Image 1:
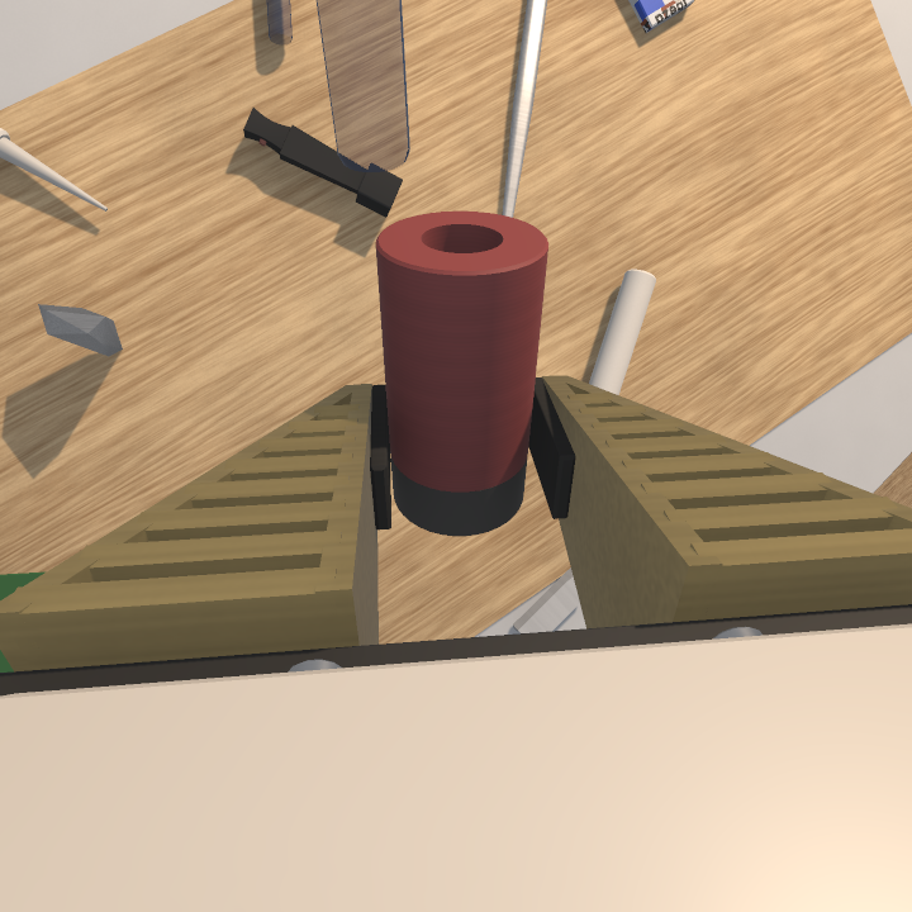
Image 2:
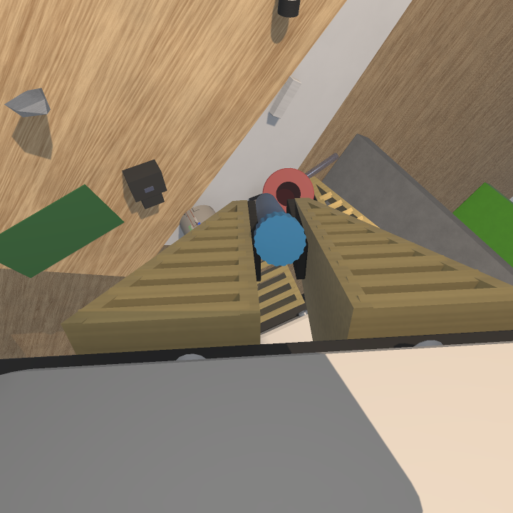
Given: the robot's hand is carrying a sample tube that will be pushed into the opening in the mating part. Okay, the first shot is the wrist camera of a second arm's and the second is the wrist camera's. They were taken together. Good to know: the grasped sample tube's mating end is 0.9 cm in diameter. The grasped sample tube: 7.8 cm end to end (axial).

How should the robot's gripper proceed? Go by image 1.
Tilt the sample tube's rear end 8.9 degrees away from the camera, pivoting on its tip. Shift the sample tube 11.1 mm right. Then slide it straight in.
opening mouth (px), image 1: [462, 238]
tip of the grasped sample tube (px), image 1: [374, 158]
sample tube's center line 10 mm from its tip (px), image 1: [365, 68]
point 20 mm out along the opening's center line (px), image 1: [464, 67]
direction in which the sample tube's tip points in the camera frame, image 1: [0.01, 0.68, 0.73]
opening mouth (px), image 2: [288, 194]
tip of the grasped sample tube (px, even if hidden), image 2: [266, 203]
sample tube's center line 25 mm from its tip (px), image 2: [268, 210]
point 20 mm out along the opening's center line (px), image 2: [291, 190]
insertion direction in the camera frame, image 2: [0.03, -0.09, 1.00]
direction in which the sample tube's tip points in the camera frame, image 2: [-0.01, -0.24, 0.97]
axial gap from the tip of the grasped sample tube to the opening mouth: 10.3 mm
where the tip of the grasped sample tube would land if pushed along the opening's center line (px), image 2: [266, 204]
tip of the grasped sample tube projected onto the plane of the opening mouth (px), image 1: [380, 240]
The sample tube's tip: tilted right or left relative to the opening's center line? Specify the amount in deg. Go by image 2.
2.3 degrees left
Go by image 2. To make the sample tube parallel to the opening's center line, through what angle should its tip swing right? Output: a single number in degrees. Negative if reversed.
2.3
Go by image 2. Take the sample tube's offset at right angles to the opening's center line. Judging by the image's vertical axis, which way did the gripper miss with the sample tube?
Down
